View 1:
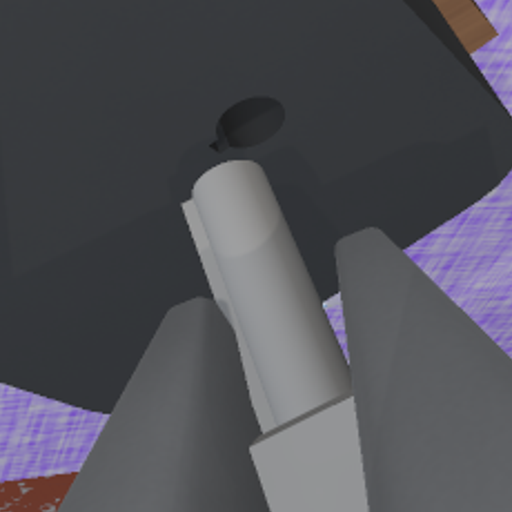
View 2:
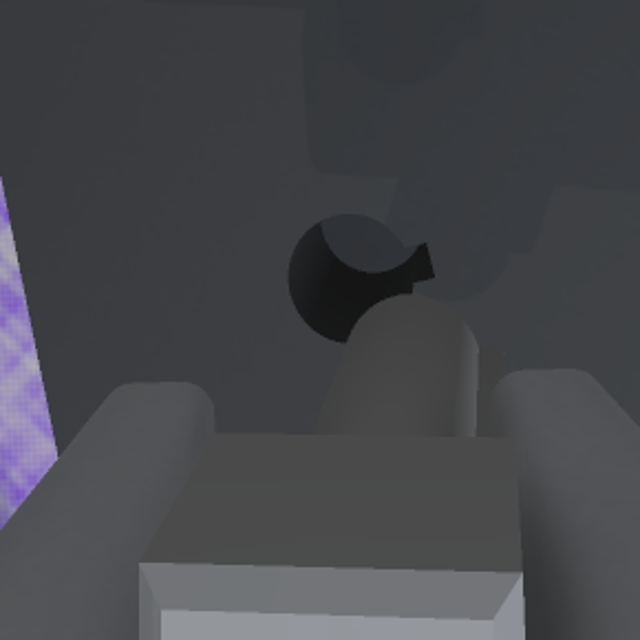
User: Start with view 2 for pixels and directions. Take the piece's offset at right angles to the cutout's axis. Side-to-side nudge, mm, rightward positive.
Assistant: -5.6 mm
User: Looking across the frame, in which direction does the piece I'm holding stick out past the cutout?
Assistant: To the right.
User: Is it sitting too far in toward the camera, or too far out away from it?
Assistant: Too far out away from it
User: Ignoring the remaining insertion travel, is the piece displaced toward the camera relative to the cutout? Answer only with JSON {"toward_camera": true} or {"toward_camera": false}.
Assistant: {"toward_camera": false}
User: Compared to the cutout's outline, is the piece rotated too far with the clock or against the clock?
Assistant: with
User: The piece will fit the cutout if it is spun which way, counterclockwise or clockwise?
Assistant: counterclockwise
